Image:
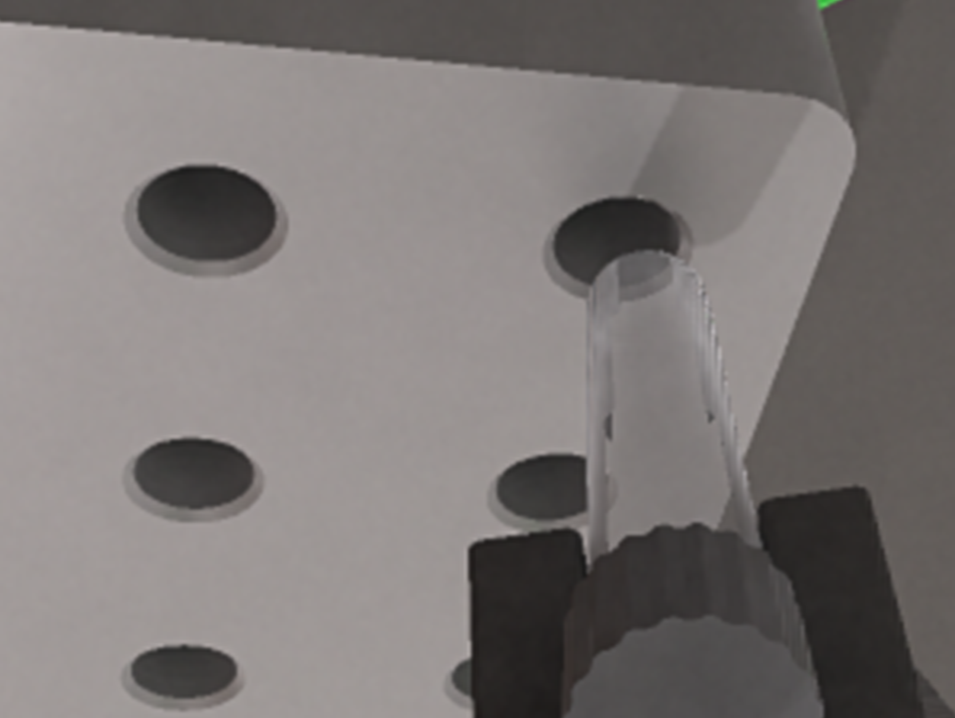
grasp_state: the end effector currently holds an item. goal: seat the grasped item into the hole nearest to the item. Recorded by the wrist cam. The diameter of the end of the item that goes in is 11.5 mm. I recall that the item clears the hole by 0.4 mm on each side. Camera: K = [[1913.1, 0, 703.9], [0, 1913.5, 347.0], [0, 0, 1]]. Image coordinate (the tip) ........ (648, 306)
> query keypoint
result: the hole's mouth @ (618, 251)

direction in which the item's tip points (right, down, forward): [-0.06, -0.31, 0.95]
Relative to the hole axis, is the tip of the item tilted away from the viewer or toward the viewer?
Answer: away
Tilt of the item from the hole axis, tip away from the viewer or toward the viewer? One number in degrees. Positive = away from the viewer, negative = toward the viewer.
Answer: 30
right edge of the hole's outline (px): (682, 242)
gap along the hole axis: 6.3 mm
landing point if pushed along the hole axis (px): (641, 259)
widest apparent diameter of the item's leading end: 110 px
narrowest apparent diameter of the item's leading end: 105 px
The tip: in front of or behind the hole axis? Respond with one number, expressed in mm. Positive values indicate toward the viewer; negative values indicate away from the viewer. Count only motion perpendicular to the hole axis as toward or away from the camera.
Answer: -1.5
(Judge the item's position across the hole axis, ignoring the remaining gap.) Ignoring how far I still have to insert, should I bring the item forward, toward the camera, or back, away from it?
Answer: I should bring it forward.
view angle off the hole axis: 46°
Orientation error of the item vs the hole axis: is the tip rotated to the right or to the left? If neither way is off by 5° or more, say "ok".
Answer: ok
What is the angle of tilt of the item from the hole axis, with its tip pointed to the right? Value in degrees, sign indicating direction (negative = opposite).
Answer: 1
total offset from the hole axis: 2.5 mm
